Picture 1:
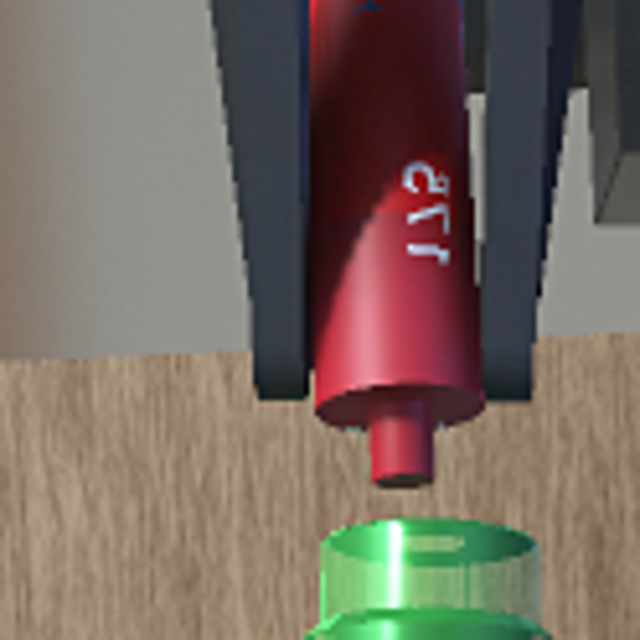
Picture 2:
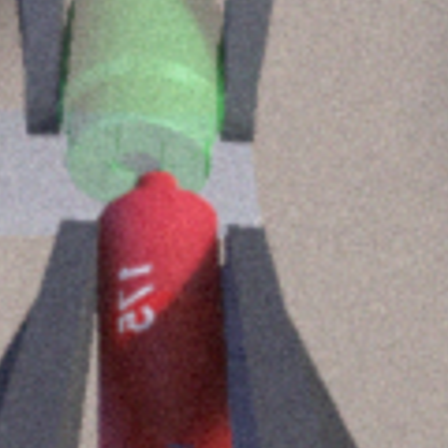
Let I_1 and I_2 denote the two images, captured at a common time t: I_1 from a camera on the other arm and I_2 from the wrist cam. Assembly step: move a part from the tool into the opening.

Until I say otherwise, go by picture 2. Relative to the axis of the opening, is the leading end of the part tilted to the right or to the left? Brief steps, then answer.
Leading end at (155, 184)
30 mm back along its center line: (165, 419)
If it were straight, that would be at (146, 420)
The difference has a component of 18.2 px to the right
At about 10.16 px/mm, that's 18.2 / 10.16 = 1.8 mm
Its tail end leans asin(1.8 / 30) = 3° that way, so its leading end points to the left
Answer: left
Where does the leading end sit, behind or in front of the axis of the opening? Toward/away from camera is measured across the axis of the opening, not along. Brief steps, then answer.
Picture 2: leading end at (155, 184), opening at (138, 167)
Picture 1: leading end at (404, 482), opening at (430, 543)
Let g be the gap along the axis, d the offset away from picture 2's camera, and s the offset to the right in picture 2
s ≈ 2.1 mm
In picture 2 it looks 1.8 mm out along the axis: 0.77 g + 0.64 d - 0.01 s = 1.8
In picture 1 it looks 4.7 mm out along the axis: 0.97 g - 0.23 d = 4.7
Solving: g = 4.3 mm, d = -2.3 mm
Answer: in front
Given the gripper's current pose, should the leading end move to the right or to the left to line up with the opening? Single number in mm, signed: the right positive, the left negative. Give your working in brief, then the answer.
Leading end at (155, 184), opening at (138, 167)
Gap along the axis ≈ 4.3 mm
Pushed straight in, it lands at (156, 155)
Its miss has a component of 18.1 px to the right
Scale that way ≈ 8.63 px/mm
Offset = 18.1 / 8.63 = 2.1 mm
Answer: -2.1
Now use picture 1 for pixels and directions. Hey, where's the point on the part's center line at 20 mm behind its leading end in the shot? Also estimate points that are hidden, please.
(392, 239)
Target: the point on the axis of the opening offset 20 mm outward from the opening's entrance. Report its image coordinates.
(433, 301)
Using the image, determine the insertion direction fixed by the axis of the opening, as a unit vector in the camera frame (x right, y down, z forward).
[-0.01, 0.97, -0.23]
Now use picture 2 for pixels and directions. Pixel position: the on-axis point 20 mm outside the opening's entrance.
(131, 311)
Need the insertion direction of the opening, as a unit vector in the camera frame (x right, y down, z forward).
[0.01, -0.76, 0.65]
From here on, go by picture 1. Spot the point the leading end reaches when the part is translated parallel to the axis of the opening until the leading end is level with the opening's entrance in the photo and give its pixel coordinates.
(403, 536)
